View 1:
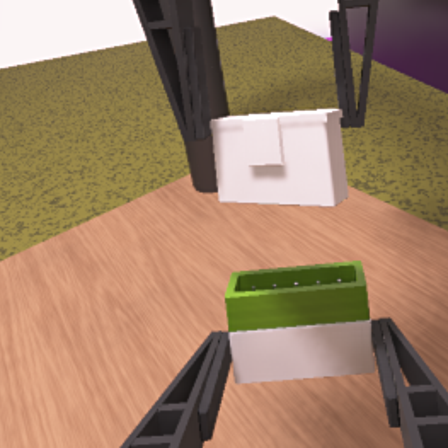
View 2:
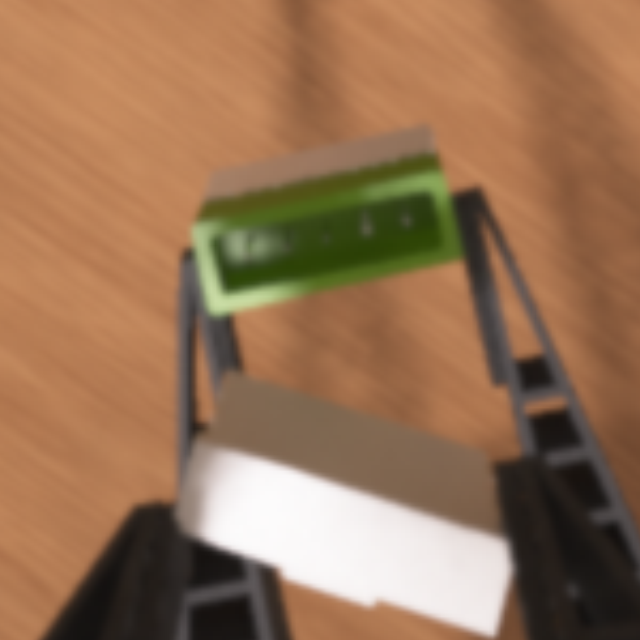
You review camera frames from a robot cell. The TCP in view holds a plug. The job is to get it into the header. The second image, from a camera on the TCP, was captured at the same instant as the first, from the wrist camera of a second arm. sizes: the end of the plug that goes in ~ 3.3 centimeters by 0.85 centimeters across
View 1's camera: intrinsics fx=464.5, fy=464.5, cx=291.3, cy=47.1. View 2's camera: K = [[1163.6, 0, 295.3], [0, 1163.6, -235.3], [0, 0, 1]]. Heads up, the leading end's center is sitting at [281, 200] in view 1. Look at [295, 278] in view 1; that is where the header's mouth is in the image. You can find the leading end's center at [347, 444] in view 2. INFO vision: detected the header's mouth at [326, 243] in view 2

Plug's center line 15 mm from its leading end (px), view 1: [274, 138]
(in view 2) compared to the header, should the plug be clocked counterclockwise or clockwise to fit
counterclockwise
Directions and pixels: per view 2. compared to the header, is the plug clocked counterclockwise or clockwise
clockwise
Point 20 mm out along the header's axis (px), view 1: [287, 207]
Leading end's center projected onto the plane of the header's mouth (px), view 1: [293, 308]
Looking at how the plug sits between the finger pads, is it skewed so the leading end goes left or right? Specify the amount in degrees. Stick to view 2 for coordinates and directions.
1° right
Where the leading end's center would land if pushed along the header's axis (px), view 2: [346, 336]
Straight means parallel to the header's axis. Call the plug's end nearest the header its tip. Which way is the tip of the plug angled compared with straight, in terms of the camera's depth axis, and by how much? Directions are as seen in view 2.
Away from the camera, 6°
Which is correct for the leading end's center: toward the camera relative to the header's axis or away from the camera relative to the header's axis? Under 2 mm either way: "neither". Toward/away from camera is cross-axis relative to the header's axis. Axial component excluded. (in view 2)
Away
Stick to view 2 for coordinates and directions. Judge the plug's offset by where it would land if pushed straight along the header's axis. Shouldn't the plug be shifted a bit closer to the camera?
Yes
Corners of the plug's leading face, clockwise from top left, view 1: [217, 202], [238, 193], [350, 197], [334, 207]
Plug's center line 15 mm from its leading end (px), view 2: [343, 507]
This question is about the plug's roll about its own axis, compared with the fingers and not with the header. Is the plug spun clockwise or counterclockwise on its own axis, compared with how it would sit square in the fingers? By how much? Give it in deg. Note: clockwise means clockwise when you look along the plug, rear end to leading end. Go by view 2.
23° clockwise
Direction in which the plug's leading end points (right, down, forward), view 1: [0.11, 0.99, -0.07]
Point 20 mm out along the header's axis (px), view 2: [324, 305]
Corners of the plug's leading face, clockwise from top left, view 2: [226, 367], [488, 451], [471, 523], [207, 437]
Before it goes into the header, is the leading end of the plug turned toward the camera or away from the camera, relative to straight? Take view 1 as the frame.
toward
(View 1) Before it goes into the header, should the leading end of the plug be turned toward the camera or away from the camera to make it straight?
away
